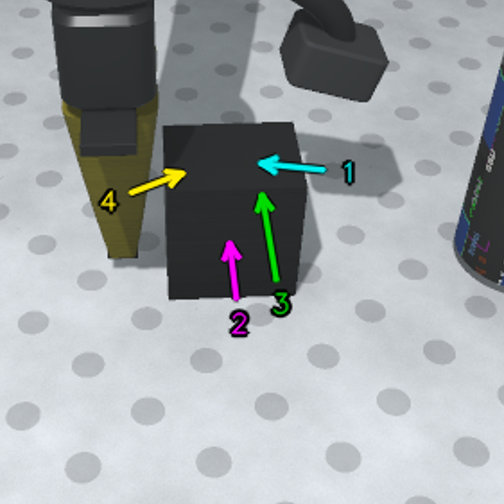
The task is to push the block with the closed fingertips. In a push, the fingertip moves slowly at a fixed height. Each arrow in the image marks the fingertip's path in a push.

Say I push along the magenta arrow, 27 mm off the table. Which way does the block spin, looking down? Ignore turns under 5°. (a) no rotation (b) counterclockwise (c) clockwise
a
